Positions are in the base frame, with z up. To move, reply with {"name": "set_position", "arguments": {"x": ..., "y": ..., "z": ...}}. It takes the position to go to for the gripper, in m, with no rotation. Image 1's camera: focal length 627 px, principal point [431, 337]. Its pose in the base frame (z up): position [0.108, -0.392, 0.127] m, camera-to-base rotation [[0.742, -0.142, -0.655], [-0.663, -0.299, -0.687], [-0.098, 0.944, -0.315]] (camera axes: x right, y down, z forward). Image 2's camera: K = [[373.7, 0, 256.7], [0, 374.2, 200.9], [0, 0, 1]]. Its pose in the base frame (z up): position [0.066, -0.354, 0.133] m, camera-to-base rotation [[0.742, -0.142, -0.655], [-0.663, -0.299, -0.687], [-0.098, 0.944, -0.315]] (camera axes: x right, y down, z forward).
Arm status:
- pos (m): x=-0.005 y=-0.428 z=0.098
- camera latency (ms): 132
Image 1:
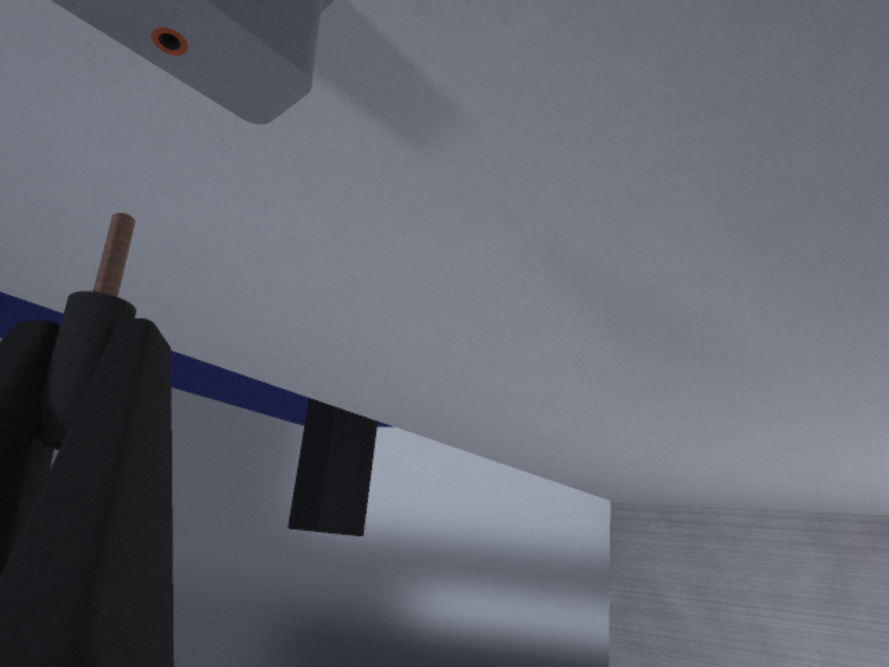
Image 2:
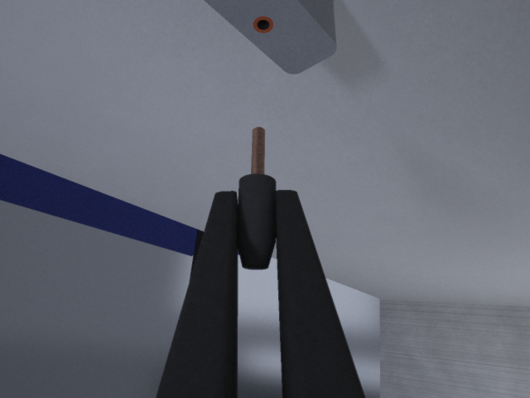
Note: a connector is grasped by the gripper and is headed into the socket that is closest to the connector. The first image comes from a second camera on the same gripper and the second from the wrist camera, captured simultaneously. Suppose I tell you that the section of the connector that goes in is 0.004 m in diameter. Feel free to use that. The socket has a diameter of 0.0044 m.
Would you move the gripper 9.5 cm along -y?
{"name": "set_position", "arguments": {"x": -0.005, "y": -0.523, "z": 0.098}}

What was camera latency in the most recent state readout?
132 ms
